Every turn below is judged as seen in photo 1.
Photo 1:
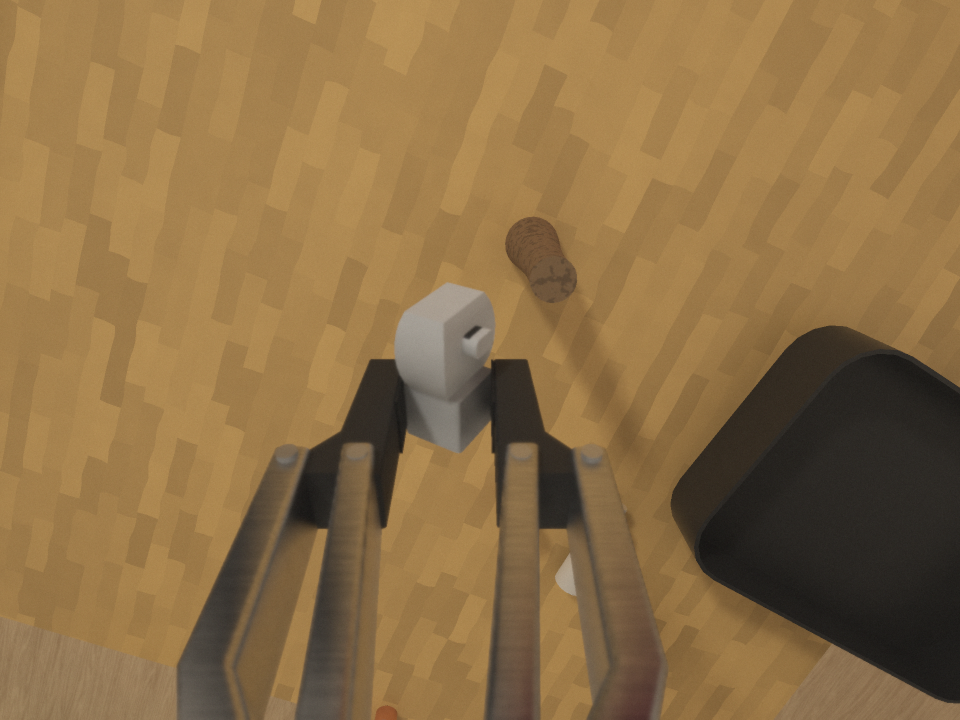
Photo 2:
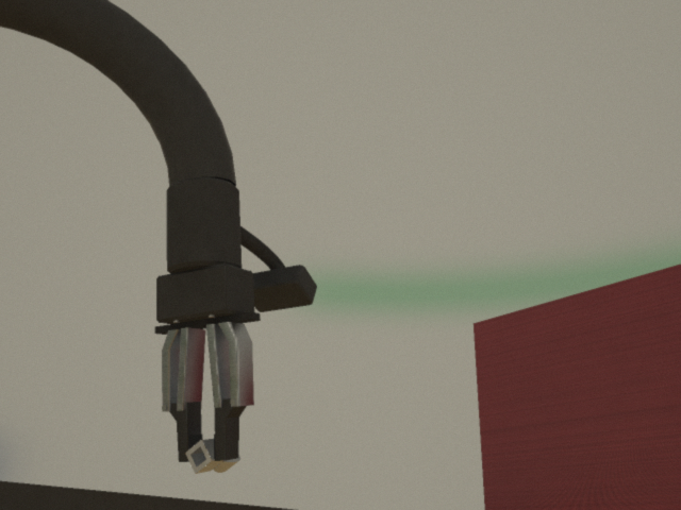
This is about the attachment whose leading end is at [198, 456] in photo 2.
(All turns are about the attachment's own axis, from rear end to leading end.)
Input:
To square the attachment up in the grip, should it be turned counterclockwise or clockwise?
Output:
counterclockwise
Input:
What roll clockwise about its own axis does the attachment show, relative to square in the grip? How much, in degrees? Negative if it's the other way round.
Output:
+30
